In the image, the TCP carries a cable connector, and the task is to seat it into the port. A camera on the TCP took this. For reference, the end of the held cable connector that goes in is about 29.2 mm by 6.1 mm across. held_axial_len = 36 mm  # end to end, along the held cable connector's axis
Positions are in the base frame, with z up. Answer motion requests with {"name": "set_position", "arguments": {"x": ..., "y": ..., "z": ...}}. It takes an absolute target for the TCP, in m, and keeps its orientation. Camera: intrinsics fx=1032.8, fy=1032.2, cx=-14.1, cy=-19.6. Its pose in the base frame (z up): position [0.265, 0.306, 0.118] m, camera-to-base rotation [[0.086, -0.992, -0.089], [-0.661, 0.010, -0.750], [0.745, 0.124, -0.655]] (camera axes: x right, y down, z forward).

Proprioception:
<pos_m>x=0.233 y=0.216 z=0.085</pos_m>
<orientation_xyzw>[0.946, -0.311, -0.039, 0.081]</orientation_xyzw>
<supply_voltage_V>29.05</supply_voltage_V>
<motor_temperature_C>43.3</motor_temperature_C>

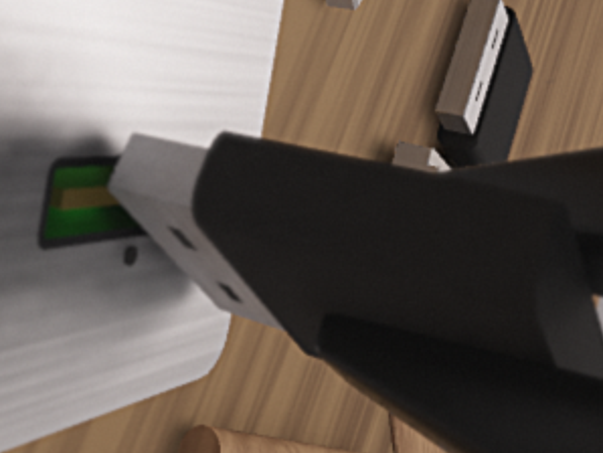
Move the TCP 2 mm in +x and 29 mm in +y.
{"name": "set_position", "arguments": {"x": 0.235, "y": 0.245, "z": 0.085}}
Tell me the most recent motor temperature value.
43.3 C
